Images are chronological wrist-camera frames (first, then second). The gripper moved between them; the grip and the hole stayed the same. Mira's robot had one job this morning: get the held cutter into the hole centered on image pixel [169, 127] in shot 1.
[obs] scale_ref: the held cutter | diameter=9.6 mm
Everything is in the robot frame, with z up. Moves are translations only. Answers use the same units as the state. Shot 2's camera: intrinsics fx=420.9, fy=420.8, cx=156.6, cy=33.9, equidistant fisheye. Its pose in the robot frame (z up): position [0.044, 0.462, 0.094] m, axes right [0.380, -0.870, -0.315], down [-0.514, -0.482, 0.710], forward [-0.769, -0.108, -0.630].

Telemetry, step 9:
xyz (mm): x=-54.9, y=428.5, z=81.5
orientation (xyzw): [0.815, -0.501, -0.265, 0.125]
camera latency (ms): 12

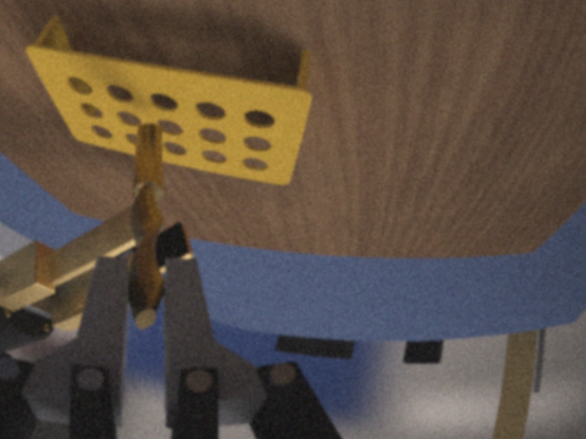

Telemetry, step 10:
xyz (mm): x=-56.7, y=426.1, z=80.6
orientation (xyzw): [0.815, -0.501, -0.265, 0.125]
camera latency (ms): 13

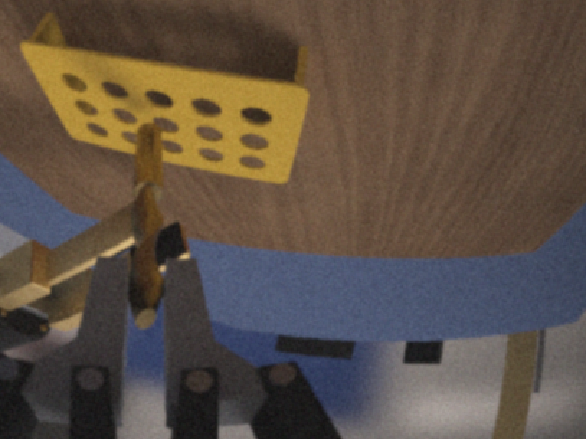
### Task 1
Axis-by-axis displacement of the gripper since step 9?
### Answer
x=-1.8, y=-2.4, z=-0.9
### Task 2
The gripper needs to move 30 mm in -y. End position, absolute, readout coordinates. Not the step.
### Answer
x=-56.7, y=396.1, z=80.6
